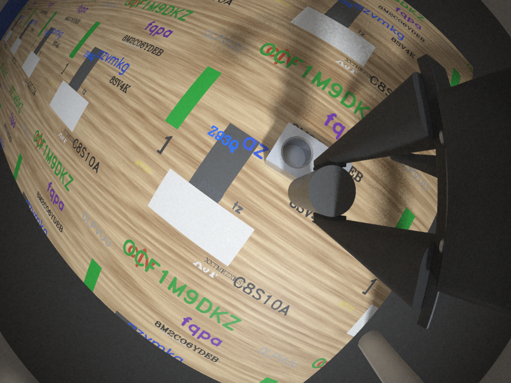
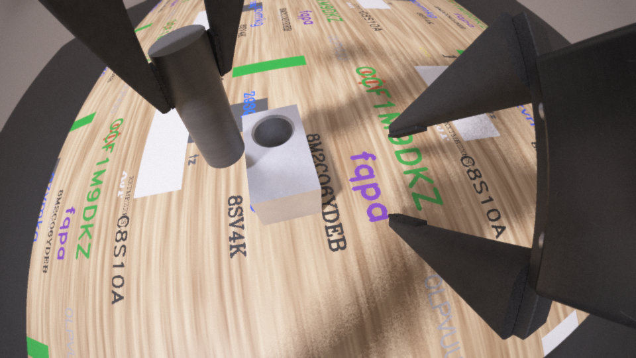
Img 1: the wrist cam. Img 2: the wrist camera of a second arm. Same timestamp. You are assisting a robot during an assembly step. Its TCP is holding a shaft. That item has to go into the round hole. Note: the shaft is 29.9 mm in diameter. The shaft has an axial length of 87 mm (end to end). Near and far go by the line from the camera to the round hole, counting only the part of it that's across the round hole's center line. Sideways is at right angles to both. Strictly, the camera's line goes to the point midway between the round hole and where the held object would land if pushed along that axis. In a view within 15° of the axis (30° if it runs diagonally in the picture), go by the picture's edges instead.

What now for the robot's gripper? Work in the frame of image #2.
Shift the shaft 39 mm right and 17 mm away from the camera. Then guide it straight in.
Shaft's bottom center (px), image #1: (302, 192)
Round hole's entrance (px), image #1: (297, 152)
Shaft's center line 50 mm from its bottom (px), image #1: (316, 191)
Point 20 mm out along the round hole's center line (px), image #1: (301, 148)
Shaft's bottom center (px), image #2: (224, 150)
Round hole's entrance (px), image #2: (272, 130)
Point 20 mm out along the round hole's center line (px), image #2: (268, 112)
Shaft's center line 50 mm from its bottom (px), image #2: (198, 95)
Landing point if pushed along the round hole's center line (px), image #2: (231, 164)
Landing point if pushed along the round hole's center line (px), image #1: (299, 192)
